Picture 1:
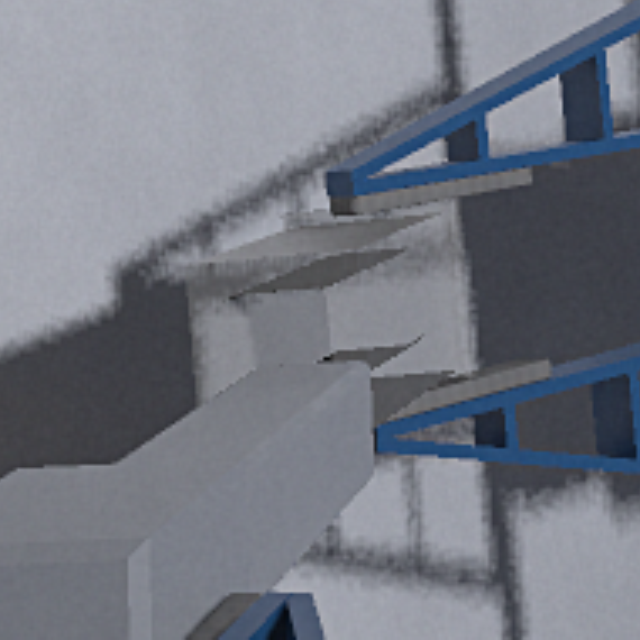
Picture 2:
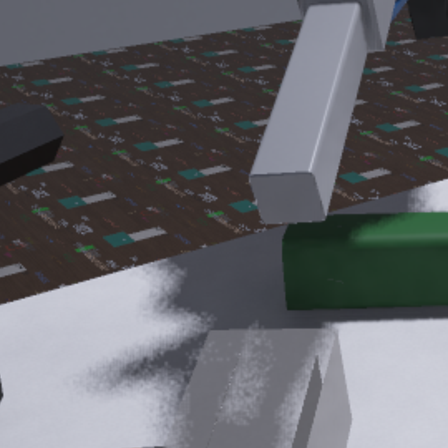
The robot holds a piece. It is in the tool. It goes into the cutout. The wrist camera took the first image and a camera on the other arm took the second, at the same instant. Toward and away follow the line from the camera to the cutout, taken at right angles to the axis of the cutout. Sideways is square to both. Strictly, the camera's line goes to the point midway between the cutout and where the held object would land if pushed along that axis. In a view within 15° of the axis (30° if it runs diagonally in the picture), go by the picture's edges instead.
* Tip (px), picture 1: (313, 423)
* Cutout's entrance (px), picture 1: (277, 347)
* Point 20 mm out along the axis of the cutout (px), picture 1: (209, 382)
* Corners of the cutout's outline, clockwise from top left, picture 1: (220, 297), (325, 287), (335, 397), (230, 406)
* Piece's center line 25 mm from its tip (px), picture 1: (247, 480)
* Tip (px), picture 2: (287, 199)
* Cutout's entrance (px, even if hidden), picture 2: (283, 376)
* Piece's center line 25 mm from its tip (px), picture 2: (313, 111)
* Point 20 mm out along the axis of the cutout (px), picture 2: (308, 292)
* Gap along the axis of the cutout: 28.5 mm
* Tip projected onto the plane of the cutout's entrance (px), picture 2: (246, 310)
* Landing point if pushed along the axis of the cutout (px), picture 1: (399, 368)
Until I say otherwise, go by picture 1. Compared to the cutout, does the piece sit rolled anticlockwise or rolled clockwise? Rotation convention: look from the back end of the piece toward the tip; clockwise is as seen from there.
Clockwise
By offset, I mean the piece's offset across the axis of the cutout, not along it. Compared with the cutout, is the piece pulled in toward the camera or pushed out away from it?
Pulled in
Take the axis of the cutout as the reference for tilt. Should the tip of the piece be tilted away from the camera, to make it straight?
No
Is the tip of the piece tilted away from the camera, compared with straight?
Yes
